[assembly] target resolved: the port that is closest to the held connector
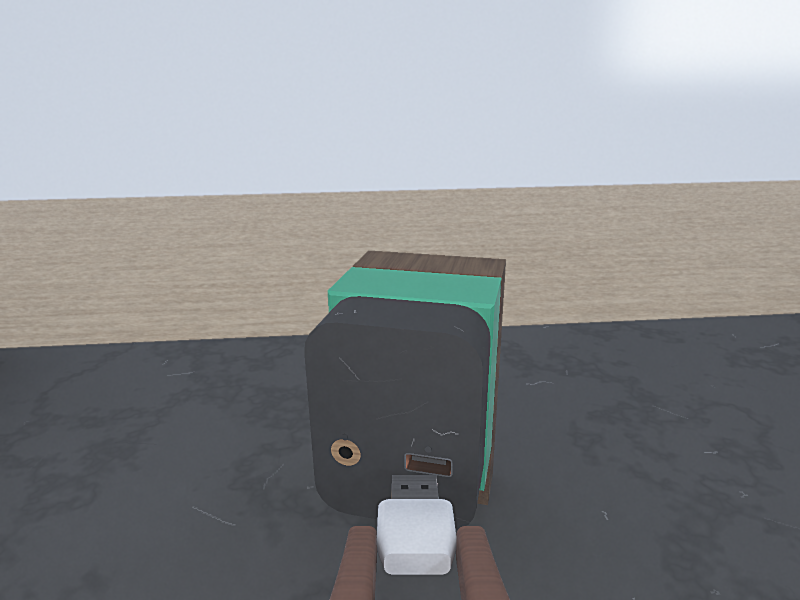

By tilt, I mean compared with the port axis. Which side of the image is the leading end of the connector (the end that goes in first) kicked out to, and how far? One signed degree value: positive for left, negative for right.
12°
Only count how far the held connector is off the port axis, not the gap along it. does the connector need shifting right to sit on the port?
yes
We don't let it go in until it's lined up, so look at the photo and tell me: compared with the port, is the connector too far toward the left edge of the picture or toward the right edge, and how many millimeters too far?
Toward the left edge, 2 mm
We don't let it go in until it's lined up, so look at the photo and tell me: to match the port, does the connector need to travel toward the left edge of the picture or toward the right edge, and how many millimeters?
Toward the right edge, 2 mm
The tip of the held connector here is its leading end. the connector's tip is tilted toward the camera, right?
no
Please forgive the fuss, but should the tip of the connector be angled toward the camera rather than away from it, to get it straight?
Yes
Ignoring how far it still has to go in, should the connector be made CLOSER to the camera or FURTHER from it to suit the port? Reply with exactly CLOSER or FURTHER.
CLOSER
